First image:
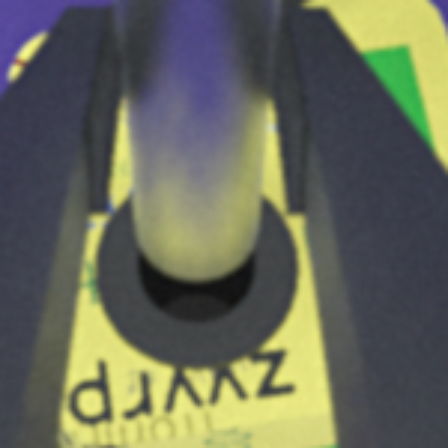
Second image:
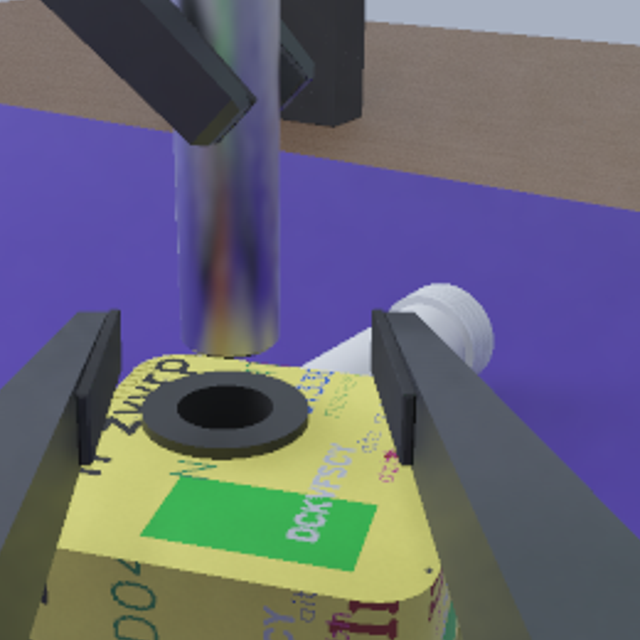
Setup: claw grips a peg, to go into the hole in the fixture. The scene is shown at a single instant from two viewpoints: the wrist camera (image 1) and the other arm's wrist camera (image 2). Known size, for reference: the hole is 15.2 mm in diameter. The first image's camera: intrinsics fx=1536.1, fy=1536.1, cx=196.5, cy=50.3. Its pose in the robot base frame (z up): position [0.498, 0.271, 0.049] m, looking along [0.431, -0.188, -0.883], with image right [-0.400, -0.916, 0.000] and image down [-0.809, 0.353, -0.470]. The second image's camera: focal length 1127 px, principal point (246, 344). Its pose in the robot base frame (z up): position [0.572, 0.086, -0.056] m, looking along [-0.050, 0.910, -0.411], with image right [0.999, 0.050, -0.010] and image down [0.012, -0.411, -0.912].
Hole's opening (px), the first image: (196, 265)
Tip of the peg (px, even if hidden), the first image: (196, 223)
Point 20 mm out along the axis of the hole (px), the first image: (196, 206)
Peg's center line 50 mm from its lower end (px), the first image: (196, 24)
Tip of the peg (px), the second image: (230, 340)
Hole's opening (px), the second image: (225, 406)
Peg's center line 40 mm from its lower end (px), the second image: (225, 76)
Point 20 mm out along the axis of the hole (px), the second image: (222, 288)
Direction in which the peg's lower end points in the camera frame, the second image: [0.01, 0.91, 0.41]
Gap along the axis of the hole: 11.7 mm
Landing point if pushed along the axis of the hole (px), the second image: (231, 408)
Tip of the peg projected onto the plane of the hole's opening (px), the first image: (196, 257)
